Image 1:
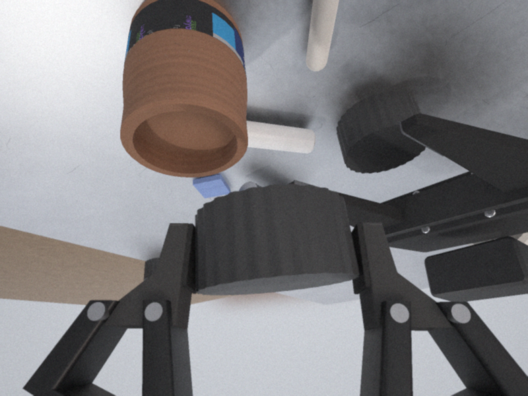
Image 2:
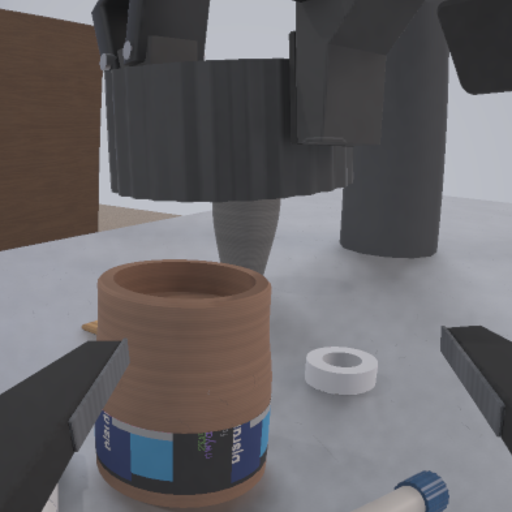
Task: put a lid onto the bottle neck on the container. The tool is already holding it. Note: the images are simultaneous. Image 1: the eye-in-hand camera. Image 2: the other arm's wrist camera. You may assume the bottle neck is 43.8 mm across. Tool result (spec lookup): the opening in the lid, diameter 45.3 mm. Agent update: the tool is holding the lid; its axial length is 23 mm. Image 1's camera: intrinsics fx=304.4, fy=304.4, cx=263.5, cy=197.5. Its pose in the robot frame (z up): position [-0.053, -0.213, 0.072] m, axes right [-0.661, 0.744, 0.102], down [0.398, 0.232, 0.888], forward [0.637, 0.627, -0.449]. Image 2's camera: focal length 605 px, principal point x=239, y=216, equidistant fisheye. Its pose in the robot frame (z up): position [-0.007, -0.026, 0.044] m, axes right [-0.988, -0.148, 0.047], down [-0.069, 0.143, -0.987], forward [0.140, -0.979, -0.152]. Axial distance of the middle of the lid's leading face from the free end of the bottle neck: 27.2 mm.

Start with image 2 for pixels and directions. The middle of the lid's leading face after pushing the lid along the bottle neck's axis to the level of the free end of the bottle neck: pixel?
x=226, y=310

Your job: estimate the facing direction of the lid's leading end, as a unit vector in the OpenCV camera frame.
[0.04, 0.98, 0.19]

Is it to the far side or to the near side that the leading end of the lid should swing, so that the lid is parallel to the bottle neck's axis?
Near side

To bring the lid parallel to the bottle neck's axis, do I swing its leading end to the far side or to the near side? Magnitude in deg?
Near side, 2 degrees

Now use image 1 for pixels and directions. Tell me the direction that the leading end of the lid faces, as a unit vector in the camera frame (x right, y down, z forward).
[-0.09, -0.93, 0.36]

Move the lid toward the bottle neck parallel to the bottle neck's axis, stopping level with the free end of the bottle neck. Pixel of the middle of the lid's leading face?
x=262, y=147

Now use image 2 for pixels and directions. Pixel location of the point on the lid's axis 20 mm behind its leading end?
x=228, y=82

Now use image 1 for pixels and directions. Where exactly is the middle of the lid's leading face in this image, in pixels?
x=270, y=214

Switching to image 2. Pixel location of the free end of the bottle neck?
x=184, y=278

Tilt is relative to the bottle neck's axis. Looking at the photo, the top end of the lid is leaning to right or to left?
left

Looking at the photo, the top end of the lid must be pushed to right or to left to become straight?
right

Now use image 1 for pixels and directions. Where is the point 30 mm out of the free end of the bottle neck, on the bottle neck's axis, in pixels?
x=186, y=225

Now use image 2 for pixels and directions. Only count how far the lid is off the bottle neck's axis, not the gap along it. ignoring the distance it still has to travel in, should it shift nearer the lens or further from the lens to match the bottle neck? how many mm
further from the lens, 25.3 mm

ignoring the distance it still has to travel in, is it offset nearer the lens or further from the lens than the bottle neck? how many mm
nearer the lens, 25.3 mm

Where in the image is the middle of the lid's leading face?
x=232, y=181

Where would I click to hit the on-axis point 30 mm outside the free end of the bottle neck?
x=188, y=158

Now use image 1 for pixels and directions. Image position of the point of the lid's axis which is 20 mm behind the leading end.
x=276, y=275

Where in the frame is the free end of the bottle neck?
x=187, y=146

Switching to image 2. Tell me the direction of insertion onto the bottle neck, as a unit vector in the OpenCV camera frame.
[-0.05, 0.99, 0.15]
